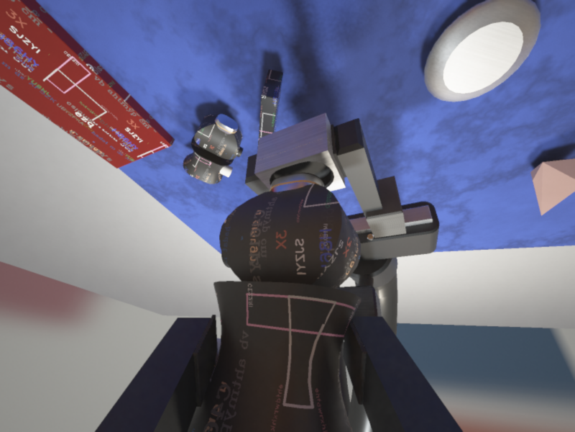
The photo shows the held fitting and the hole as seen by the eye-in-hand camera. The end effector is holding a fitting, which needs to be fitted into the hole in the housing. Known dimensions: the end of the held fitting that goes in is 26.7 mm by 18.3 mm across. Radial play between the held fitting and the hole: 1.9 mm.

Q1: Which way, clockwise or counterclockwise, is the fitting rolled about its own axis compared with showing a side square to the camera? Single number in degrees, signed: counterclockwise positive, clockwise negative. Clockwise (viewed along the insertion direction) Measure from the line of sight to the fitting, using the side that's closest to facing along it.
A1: 28
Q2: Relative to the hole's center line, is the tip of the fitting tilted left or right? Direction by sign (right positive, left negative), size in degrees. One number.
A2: 4
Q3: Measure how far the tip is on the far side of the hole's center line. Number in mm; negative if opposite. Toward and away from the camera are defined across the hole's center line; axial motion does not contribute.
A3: 0.7
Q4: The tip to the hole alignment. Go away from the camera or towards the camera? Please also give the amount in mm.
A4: Towards, 0.7 mm
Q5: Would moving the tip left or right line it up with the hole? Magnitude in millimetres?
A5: Right, 1.9 mm
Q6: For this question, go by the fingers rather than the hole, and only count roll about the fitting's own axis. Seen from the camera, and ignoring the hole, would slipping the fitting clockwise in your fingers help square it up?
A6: Yes
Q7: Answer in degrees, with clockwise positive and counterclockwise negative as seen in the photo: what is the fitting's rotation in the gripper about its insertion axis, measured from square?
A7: -28°
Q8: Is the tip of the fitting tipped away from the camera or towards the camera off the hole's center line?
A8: Towards
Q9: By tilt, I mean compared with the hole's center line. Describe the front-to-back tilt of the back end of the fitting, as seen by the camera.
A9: Leaning away from the camera
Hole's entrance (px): [301, 180]
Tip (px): [297, 184]
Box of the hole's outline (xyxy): [271, 162, 331, 195]
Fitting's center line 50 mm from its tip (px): [285, 288]
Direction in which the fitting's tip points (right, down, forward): [0.11, -0.90, 0.42]
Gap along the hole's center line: 1.9 mm
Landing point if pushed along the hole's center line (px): [297, 181]
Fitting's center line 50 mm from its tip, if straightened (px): [294, 287]
